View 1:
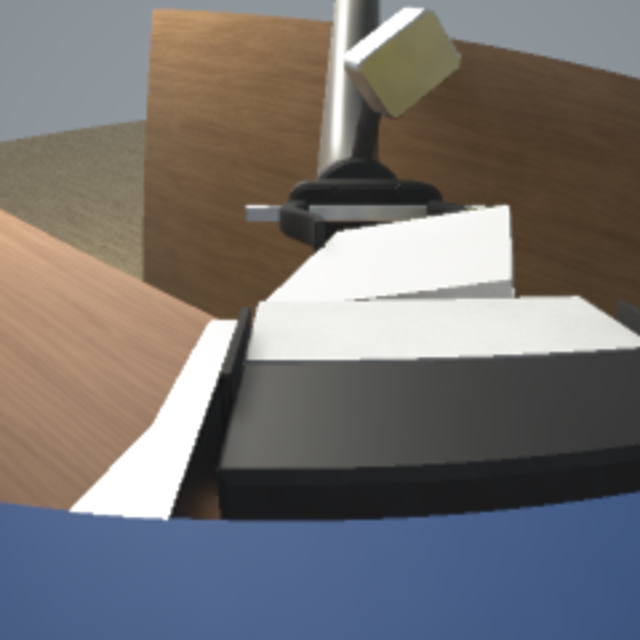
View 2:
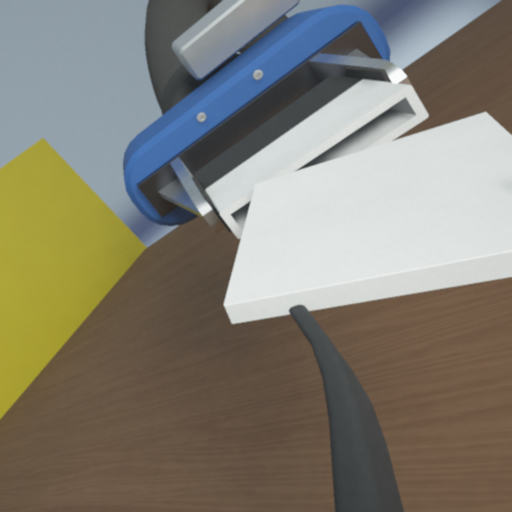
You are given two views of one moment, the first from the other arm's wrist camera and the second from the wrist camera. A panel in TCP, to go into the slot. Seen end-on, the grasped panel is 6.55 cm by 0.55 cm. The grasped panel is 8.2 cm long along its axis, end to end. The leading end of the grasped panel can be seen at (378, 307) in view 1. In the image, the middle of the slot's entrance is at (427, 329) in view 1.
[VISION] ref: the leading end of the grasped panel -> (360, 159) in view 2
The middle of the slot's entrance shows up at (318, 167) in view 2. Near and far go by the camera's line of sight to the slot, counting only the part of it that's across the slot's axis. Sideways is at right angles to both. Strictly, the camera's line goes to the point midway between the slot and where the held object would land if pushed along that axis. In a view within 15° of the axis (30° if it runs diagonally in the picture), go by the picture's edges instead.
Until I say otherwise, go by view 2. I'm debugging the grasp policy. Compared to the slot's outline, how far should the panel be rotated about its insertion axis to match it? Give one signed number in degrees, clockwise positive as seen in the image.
-13°
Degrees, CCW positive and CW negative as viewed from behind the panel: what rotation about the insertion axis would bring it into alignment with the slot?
13°
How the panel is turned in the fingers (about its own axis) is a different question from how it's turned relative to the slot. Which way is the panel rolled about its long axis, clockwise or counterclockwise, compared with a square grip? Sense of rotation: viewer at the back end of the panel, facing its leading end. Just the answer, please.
Clockwise
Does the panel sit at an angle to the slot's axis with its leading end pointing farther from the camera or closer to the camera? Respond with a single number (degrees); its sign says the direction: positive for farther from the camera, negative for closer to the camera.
+13
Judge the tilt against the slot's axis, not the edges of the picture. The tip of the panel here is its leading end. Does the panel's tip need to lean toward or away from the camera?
It needs to lean toward the camera.
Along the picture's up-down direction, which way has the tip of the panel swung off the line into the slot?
Upward
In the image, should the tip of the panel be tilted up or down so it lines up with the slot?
down
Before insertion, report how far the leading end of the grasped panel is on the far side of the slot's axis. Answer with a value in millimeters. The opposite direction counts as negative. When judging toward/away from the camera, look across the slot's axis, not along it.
+3
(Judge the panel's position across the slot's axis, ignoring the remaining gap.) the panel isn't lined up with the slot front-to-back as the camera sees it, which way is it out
back, away from the camera
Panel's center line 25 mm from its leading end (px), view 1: (396, 274)
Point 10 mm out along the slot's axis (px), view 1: (418, 316)
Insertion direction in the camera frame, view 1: [0.02, 0.22, -0.98]
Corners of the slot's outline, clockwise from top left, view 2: (230, 214), (405, 96), (416, 115), (241, 229)
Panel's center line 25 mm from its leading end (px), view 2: (366, 186)
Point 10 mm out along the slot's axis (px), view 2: (329, 173)
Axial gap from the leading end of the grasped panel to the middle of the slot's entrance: 16 mm
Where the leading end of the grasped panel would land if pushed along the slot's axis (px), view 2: (341, 150)
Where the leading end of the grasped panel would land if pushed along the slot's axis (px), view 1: (386, 327)
